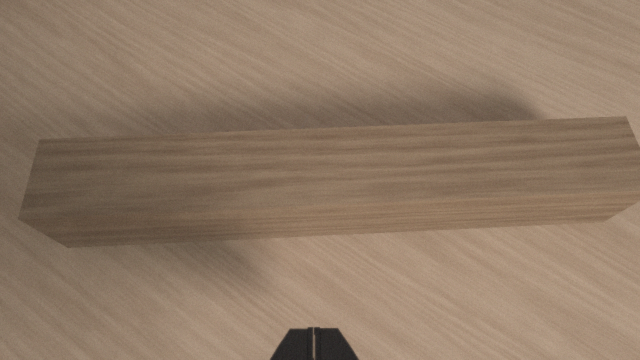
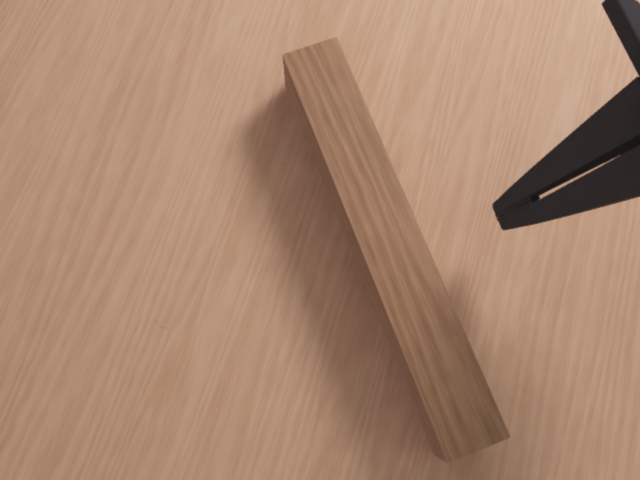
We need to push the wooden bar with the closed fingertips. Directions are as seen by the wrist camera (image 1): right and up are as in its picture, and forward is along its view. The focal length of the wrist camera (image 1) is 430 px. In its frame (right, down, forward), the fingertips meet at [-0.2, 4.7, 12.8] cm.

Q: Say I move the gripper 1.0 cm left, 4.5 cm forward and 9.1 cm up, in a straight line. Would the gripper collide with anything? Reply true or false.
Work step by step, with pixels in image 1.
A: Path of the gripper's tip: [313, 339] to [289, 69]
Height above the table: 2.6 cm to 2.6 cm
After 3.9 cm, a finger hits the wooden bar at [298, 207].
Answer: true

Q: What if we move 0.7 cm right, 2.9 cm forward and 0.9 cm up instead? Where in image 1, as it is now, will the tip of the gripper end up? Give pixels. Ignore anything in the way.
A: [333, 286]

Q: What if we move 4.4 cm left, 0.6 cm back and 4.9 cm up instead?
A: [158, 174]

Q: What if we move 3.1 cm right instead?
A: [418, 339]

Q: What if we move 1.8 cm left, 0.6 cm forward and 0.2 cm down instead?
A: [255, 339]
